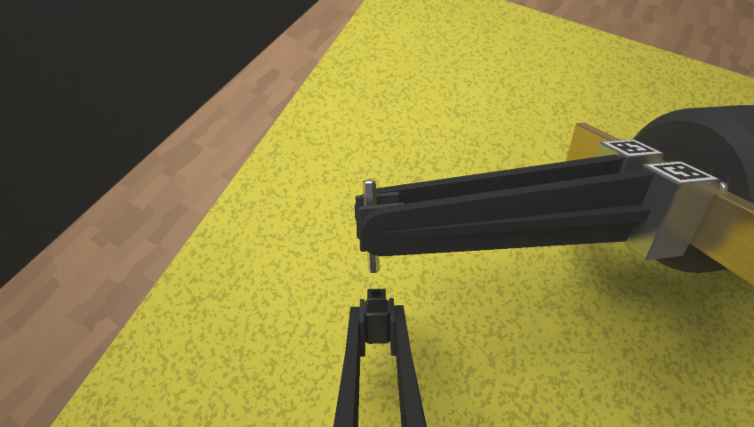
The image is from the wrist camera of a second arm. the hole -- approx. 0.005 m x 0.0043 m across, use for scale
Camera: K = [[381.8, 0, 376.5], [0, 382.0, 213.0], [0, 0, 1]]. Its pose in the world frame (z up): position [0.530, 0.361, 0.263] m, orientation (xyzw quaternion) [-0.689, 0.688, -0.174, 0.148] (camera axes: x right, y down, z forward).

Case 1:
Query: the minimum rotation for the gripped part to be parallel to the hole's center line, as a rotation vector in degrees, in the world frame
[1, -5, -1]
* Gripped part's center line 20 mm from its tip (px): (371, 223)
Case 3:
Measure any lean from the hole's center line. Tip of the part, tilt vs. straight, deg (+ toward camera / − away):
5.0°
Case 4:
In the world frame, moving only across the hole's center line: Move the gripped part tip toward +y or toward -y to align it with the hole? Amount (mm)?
0.8 mm -y
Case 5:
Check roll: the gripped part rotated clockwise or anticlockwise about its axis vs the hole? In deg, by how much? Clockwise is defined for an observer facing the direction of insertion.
Unclear from this view: somewhere between 28.0 degrees clockwise and 5.0 degrees anticlockwise. A closer look or another angle would help.
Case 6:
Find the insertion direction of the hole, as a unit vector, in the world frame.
[-0.59, -0.04, -0.81]
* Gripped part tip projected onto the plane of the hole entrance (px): (374, 300)
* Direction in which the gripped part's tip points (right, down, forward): [0.04, 0.92, 0.39]
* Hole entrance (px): (376, 293)
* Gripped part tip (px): (373, 270)
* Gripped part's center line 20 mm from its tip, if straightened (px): (372, 225)
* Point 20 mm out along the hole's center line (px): (375, 252)
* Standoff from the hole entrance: 14.4 mm
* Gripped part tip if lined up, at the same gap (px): (375, 264)
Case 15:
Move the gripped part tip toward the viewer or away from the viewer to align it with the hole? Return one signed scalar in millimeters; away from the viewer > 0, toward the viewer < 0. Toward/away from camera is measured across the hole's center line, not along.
4.0
